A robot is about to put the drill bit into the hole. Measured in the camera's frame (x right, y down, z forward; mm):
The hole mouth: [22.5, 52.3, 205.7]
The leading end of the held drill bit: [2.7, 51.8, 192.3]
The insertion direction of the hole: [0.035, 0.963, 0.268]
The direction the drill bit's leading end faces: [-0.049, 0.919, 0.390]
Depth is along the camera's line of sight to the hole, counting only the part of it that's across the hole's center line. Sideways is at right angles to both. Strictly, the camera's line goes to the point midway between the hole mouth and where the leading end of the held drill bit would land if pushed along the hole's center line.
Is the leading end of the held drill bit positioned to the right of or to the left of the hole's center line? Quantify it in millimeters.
19.0 mm left
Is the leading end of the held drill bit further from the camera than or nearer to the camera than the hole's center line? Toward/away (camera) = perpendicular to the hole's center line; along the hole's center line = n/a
Nearer
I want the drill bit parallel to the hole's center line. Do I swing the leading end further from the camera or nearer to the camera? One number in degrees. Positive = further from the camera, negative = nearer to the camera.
-7
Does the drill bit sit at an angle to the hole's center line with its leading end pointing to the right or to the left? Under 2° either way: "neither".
Left
